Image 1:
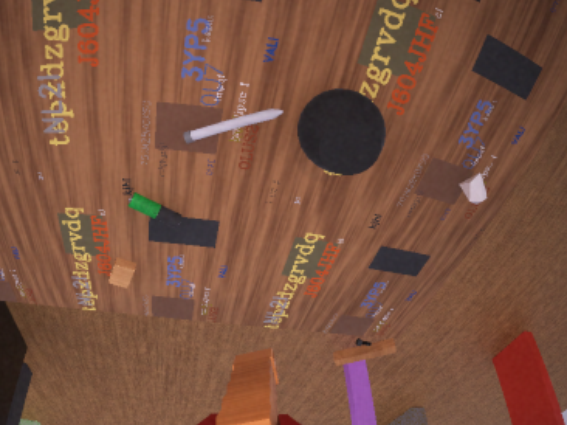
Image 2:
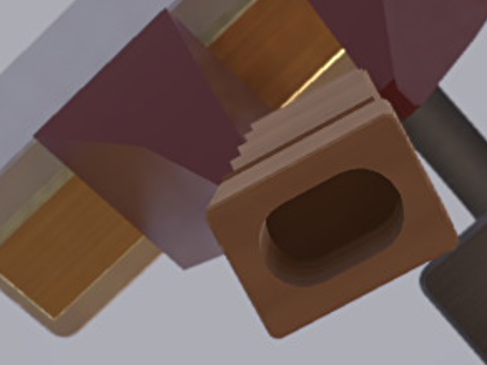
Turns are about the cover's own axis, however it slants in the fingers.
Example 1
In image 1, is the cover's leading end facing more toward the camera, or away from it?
away
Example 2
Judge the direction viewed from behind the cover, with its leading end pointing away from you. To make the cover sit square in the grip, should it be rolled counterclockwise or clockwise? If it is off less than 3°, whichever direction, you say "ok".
clockwise
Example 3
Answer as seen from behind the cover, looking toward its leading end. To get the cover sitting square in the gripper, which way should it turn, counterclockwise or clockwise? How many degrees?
15° clockwise
